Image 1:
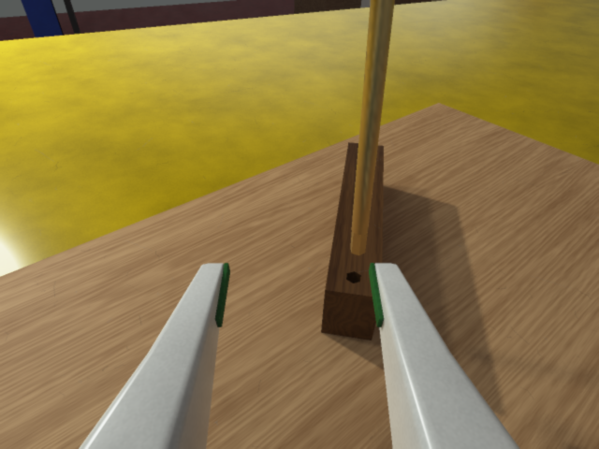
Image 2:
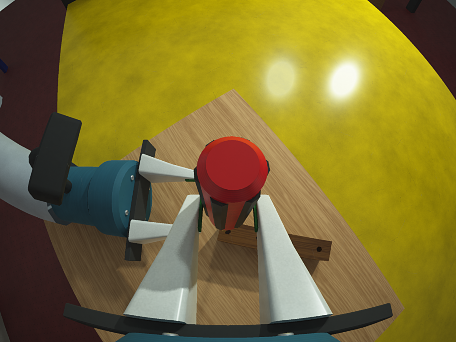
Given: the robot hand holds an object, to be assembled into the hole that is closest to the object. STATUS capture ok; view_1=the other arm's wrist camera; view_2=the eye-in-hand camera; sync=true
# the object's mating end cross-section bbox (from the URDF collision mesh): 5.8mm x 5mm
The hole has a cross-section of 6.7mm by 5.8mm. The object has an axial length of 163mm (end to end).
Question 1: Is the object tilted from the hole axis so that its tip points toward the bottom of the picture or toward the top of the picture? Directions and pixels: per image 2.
down

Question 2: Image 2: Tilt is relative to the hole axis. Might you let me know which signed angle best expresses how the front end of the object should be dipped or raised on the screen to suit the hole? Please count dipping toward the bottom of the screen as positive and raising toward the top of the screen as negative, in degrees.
-2°

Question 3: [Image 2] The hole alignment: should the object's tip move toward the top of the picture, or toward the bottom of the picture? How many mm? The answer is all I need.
1.0 mm down

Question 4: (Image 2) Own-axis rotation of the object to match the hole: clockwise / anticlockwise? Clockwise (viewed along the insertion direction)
clockwise

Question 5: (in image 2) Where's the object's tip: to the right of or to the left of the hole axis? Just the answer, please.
left

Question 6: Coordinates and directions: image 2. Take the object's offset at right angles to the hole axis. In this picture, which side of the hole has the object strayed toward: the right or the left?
It has strayed toward the left.

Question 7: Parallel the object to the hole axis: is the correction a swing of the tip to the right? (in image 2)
yes

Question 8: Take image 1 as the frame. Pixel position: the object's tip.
(357, 251)

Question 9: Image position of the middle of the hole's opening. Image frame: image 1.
(353, 277)

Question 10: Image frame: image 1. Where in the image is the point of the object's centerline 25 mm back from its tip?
(363, 193)

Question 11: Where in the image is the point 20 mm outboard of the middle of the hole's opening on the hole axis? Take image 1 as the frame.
(359, 240)

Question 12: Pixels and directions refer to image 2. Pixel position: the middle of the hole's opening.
(227, 231)

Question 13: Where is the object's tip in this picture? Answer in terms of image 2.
(224, 229)

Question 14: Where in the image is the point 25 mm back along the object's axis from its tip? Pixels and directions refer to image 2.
(224, 225)

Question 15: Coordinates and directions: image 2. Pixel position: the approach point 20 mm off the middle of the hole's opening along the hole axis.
(227, 229)

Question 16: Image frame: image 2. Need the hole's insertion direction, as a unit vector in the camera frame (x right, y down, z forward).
[0.01, 0.32, 0.95]

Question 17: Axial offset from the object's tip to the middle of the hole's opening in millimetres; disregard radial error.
17.5 mm

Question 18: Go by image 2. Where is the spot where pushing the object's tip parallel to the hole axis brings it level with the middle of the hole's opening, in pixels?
(224, 230)

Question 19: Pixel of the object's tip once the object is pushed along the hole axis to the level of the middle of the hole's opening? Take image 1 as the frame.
(352, 283)

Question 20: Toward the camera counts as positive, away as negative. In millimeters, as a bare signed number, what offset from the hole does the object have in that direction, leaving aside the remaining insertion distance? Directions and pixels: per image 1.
3.1
